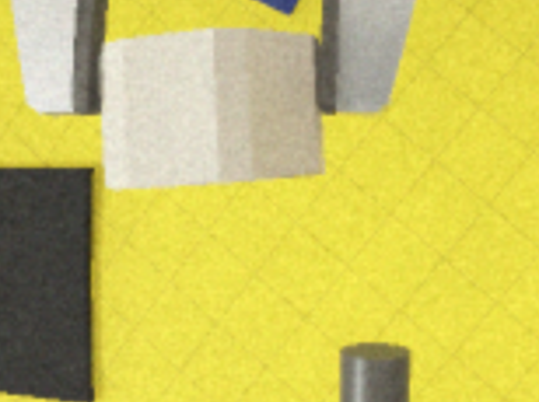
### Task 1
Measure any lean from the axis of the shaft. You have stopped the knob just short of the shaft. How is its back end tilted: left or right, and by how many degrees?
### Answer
Left, 4°

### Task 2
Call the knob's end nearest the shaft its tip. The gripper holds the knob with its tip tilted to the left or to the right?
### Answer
The tip is tilted to the right.

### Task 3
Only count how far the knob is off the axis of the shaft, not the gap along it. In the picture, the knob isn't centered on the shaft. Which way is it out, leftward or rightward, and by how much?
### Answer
Leftward, 16 mm

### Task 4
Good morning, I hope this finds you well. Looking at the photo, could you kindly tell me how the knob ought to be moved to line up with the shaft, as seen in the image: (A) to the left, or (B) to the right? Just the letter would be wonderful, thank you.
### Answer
B

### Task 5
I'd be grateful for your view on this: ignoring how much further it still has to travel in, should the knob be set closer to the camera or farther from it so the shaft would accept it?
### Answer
closer
